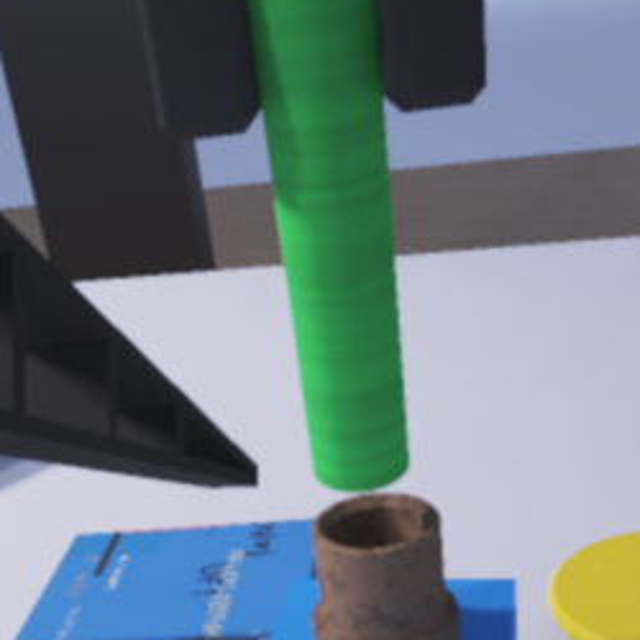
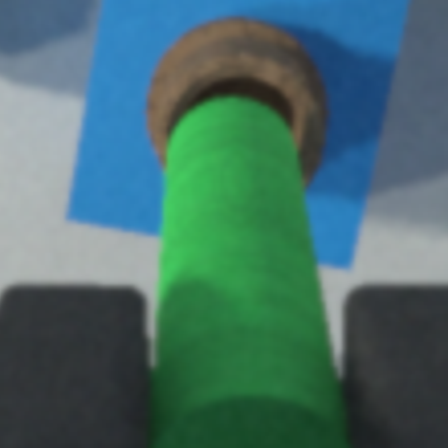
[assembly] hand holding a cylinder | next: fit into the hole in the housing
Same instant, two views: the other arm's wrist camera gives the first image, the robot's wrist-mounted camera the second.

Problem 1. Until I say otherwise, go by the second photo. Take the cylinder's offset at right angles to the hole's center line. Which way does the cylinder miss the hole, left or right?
left

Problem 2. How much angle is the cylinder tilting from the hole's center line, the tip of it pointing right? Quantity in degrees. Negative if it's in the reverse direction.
0

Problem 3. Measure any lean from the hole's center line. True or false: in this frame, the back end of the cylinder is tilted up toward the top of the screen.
False

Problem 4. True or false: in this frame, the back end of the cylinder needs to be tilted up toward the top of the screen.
True

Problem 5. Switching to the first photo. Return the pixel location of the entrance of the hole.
(375, 520)

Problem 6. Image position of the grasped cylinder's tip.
(361, 465)

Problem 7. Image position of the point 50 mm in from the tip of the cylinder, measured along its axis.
(325, 132)

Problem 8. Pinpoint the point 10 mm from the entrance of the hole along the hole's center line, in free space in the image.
(369, 464)

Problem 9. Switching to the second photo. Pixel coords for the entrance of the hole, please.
(240, 138)

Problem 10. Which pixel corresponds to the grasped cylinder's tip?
(231, 160)

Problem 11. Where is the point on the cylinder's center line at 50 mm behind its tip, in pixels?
(243, 371)

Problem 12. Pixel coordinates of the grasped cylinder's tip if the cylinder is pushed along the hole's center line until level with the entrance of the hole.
(230, 142)

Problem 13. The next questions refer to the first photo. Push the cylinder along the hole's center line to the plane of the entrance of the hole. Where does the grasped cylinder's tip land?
(367, 522)

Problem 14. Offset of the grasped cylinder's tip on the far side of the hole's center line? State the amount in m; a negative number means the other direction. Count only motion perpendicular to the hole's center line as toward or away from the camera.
-0.0005

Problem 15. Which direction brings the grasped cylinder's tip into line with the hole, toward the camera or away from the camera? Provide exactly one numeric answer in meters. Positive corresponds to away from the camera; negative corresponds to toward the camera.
0.0005
